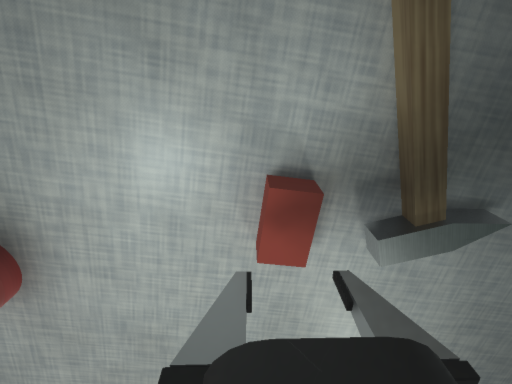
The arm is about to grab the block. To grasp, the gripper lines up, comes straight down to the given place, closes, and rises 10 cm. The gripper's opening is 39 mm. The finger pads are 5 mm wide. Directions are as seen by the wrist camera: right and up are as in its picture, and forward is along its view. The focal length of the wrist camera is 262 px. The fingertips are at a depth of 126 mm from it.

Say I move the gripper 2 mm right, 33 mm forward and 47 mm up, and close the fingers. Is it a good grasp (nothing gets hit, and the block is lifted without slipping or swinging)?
No

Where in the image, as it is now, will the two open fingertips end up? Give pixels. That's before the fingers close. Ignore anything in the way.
(255, 180) and (319, 180)

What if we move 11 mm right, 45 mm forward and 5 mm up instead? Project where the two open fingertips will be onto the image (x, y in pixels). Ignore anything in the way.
(269, 245) and (329, 244)

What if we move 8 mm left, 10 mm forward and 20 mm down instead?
(235, 307) and (310, 306)

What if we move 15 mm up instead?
(251, 243) and (332, 242)

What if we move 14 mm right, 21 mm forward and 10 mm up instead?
(278, 245) and (347, 244)
